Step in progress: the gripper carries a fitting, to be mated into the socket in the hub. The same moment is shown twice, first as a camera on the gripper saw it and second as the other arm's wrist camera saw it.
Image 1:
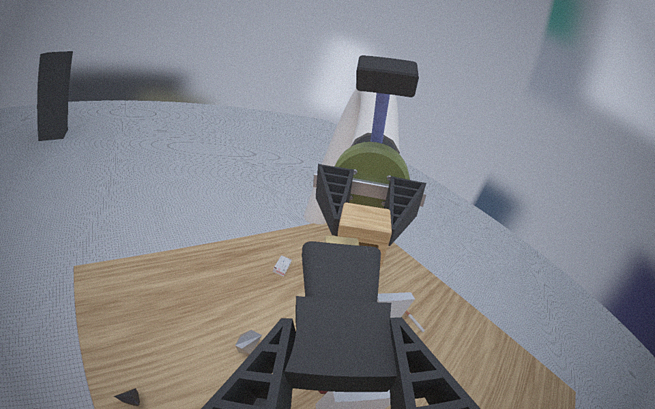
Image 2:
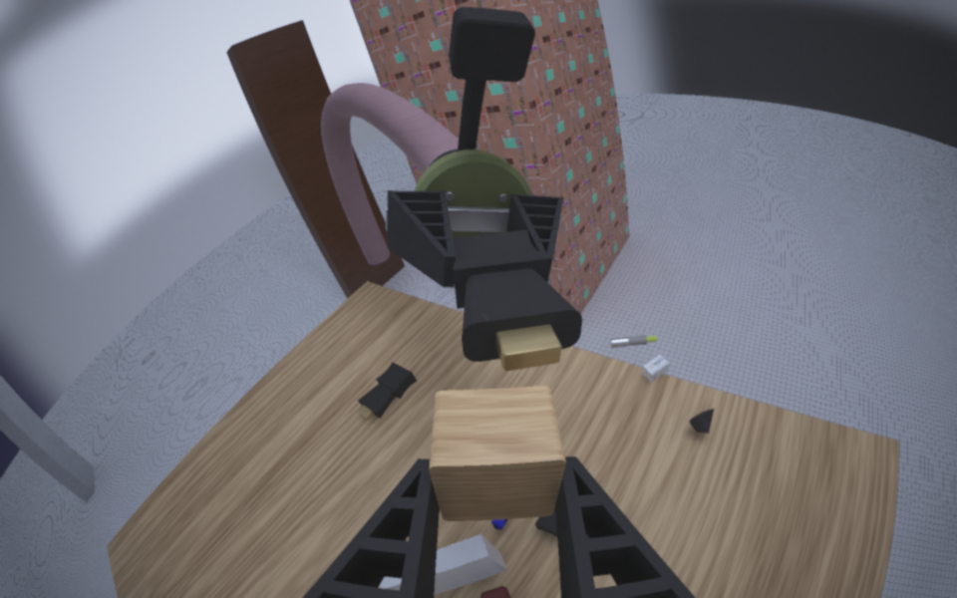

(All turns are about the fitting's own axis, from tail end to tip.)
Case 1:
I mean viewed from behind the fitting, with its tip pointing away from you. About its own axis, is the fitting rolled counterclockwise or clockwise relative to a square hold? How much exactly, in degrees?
8° clockwise

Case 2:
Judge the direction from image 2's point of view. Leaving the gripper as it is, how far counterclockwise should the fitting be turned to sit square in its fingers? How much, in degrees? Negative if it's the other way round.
-8

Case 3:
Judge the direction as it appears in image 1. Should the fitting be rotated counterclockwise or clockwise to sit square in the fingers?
Counterclockwise

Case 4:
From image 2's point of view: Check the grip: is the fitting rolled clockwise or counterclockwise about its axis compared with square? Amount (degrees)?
8° counterclockwise
